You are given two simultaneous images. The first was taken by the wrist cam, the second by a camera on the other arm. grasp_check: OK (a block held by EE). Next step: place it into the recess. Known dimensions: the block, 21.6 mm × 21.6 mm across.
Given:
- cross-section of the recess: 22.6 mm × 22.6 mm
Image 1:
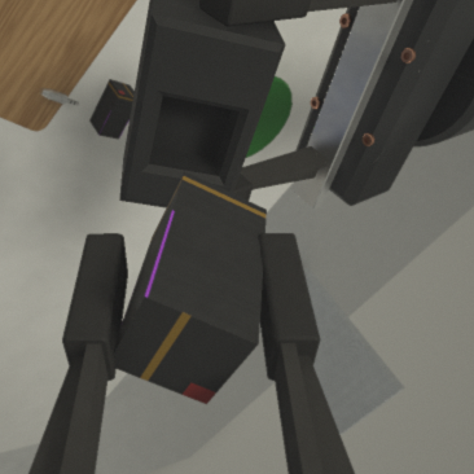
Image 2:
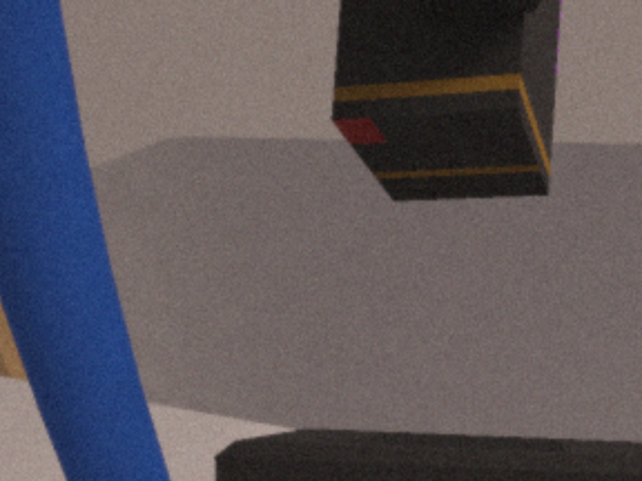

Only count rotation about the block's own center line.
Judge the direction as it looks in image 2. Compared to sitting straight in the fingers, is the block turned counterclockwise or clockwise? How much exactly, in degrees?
Counterclockwise, 24°

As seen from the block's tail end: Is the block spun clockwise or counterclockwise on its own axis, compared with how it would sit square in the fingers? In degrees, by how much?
Clockwise, 24°

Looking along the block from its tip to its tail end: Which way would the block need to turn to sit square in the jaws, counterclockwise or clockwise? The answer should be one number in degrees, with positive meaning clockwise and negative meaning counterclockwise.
24

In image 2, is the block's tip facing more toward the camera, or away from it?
Toward

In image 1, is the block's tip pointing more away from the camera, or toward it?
Away
